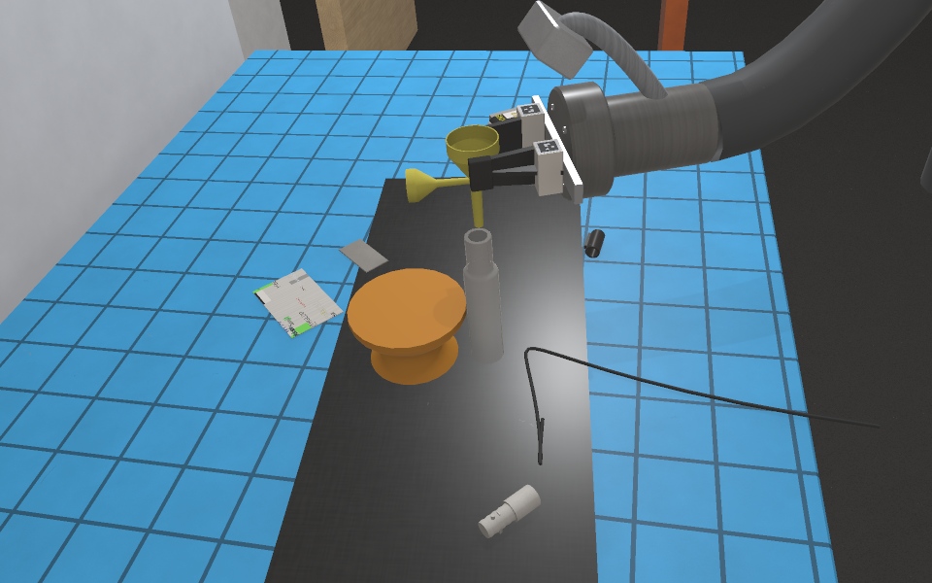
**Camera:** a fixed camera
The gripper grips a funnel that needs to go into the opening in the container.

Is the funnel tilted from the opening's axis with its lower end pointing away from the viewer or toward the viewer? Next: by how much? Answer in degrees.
0°

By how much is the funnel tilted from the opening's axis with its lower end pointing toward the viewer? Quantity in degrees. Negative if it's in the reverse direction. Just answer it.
0
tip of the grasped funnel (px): [478, 225]
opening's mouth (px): [477, 235]
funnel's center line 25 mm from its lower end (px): [476, 196]
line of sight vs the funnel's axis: 55°
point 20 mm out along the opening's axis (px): [475, 214]
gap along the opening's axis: 9.8 mm
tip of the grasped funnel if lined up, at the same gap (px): [476, 225]
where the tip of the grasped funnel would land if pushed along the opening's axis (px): [479, 235]
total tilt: 0°
